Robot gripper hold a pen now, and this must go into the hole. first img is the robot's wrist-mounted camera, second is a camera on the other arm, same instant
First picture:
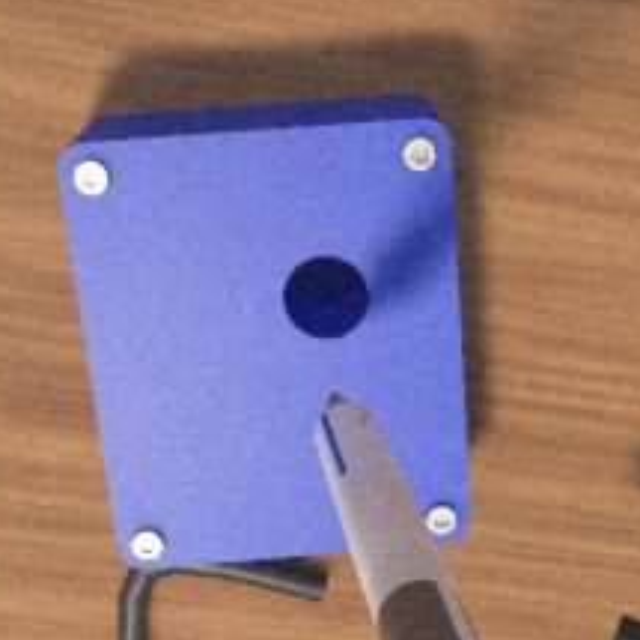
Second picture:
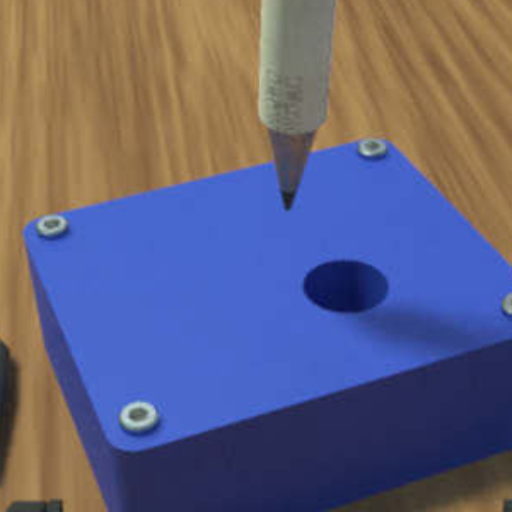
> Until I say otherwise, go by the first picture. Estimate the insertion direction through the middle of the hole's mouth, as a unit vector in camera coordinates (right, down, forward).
[-0.08, -0.40, 0.91]
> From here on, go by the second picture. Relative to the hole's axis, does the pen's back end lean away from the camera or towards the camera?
Towards
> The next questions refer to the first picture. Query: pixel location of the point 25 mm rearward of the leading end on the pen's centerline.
(354,449)
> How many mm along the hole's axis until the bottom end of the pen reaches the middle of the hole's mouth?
19 mm
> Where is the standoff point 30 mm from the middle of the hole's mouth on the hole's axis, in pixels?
(328,351)
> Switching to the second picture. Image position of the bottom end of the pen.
(287,208)
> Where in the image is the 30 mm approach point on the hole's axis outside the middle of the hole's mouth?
(352,135)
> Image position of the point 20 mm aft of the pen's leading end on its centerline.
(293,104)
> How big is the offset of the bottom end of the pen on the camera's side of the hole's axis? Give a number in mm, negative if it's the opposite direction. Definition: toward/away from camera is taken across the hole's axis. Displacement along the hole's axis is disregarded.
5
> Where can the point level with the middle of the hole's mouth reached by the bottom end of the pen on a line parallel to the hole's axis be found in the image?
(287,301)
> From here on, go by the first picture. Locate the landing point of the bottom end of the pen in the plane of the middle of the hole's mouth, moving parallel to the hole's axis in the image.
(330,358)
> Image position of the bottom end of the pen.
(332,394)
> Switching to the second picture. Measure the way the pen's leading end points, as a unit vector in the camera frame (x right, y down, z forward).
[0.00, 0.70, 0.71]
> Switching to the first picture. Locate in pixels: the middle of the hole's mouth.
(326,298)
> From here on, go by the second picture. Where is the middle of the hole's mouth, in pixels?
(345,285)
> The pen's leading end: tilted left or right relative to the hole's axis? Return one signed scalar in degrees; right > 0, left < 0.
-2.7
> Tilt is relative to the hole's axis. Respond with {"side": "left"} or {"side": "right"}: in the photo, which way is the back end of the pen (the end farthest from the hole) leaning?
{"side": "right"}
